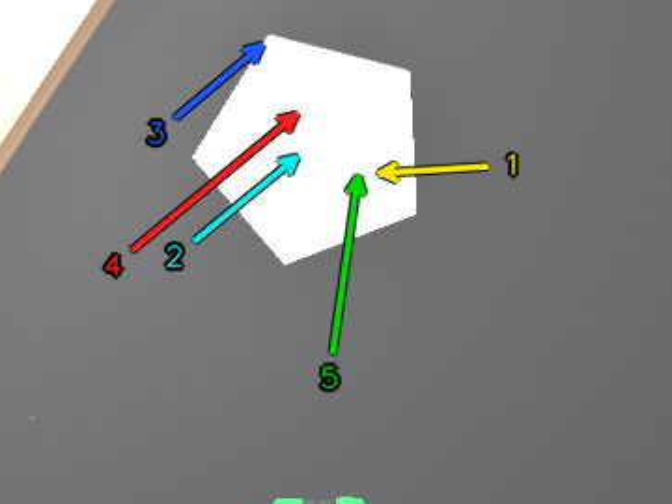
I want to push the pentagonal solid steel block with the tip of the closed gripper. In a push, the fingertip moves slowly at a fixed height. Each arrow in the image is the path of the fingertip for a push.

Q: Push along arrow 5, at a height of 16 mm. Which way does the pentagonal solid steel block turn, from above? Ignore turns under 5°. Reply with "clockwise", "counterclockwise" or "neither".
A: counterclockwise
